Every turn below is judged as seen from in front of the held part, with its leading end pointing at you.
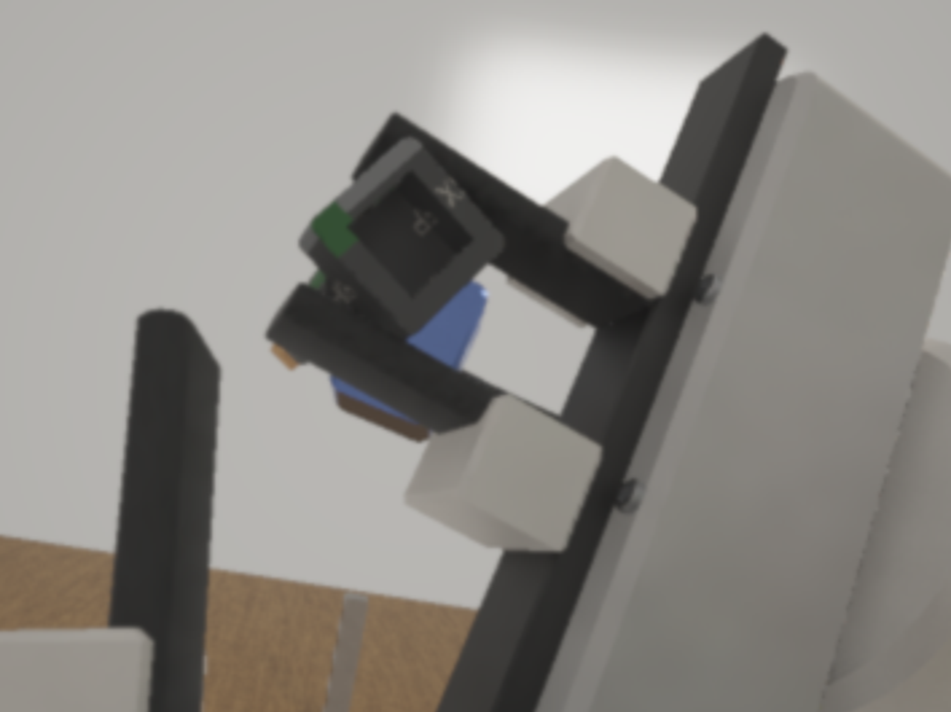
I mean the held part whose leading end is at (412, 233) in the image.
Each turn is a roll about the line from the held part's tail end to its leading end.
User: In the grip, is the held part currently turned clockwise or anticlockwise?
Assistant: Clockwise
